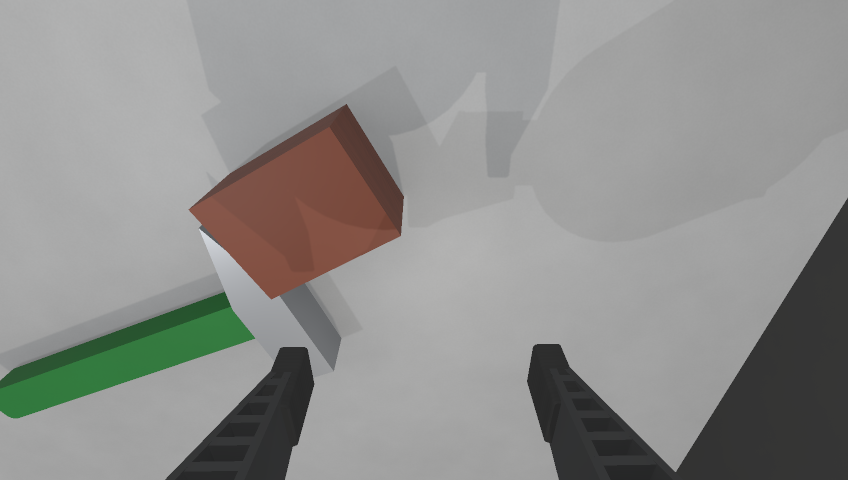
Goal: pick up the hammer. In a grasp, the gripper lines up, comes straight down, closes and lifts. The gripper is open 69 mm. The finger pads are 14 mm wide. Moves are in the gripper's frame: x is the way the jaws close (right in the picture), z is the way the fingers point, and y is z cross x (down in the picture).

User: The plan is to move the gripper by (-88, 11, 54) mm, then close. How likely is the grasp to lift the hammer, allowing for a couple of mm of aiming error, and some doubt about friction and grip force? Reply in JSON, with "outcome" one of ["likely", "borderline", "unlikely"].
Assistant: {"outcome": "borderline"}

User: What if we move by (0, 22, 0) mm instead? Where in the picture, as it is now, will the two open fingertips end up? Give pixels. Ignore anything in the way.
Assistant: (320, 413) and (521, 410)

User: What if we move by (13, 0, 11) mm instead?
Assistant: (357, 341) and (560, 338)
